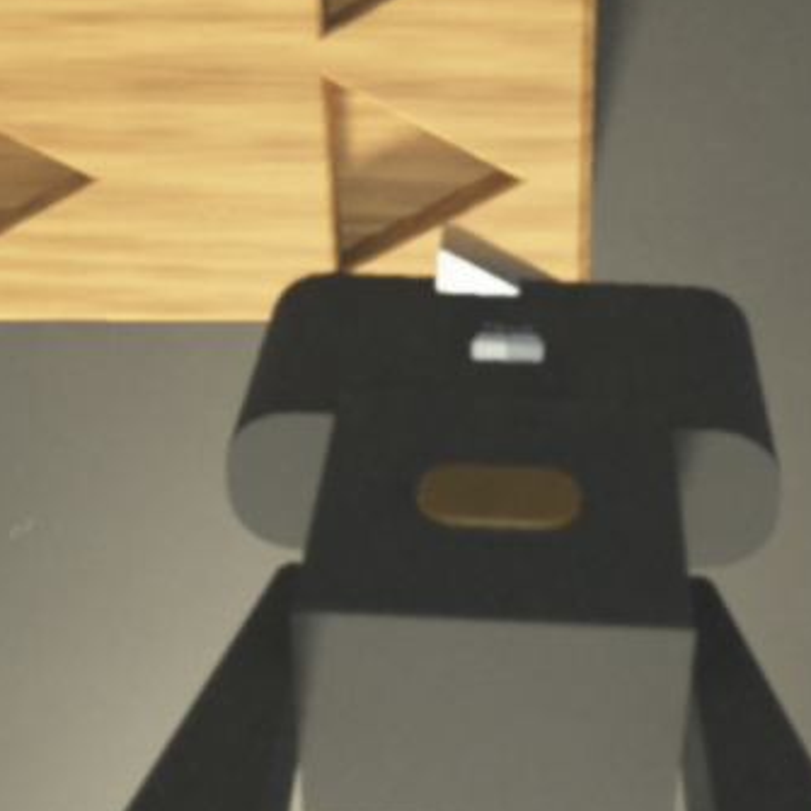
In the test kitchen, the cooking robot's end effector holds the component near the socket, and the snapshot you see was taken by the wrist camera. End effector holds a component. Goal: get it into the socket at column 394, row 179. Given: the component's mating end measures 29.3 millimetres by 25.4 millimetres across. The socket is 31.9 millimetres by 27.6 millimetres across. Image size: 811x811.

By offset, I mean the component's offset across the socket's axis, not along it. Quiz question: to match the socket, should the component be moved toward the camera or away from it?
Toward it
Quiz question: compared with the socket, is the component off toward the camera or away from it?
Away from it
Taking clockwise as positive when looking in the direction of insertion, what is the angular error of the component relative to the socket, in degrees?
2°
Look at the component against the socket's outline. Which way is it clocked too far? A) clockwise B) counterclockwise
A
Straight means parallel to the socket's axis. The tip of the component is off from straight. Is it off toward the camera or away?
toward
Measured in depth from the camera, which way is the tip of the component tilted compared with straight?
Toward the camera
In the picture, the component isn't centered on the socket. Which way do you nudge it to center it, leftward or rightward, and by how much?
Leftward, 17.6 mm
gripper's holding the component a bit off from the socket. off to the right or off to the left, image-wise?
to the right
